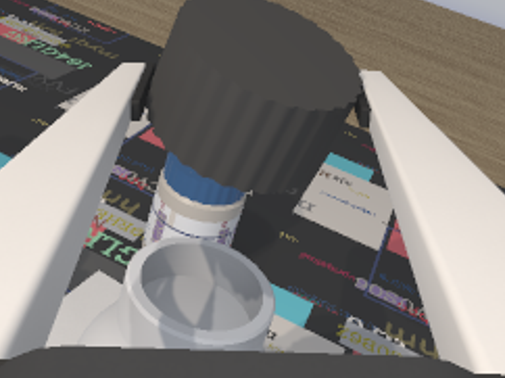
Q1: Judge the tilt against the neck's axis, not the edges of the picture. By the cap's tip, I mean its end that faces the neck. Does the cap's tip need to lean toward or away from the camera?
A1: It needs to lean toward the camera.

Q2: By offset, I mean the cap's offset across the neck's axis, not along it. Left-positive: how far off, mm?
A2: 4.6 mm

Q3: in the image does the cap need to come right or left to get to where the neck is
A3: right

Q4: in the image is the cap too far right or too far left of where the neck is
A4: too far left

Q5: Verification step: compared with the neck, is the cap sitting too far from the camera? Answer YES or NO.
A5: YES

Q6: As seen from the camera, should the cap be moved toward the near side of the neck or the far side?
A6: near

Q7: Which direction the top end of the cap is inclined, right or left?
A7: It is inclined to the right.

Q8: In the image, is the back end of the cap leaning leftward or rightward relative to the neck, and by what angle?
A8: Rightward, 7°

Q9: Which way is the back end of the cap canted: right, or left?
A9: It's canted right.
